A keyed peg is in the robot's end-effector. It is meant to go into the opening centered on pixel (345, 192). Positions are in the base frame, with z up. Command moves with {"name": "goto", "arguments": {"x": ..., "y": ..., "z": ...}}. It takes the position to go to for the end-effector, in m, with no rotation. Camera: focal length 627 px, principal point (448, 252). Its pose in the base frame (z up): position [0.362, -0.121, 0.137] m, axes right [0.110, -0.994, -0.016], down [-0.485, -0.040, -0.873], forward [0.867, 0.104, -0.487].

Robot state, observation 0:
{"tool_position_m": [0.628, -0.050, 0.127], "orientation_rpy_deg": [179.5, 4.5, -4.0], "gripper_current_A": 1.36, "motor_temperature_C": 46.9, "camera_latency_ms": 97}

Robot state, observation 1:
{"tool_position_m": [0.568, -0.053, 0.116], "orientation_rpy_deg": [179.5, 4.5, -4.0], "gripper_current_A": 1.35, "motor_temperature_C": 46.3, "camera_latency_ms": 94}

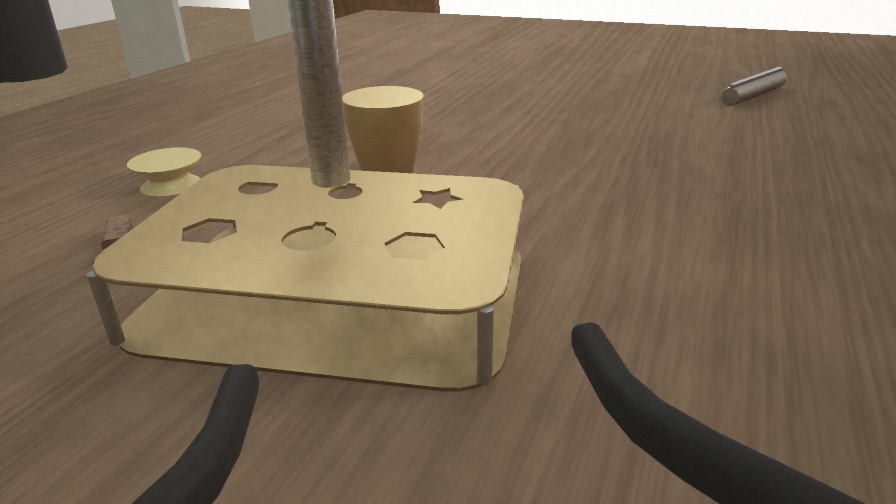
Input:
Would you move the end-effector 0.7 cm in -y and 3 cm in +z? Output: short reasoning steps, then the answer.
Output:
Now at [0.568, -0.053, 0.116]
Move by [0.000, -0.007, 0.030]
x: 0.568 + 0.000 = 0.568
y: -0.053 - 0.007 = -0.060
z: 0.116 + 0.030 = 0.146
Answer: {"name": "goto", "arguments": {"x": 0.568, "y": -0.060, "z": 0.146}}
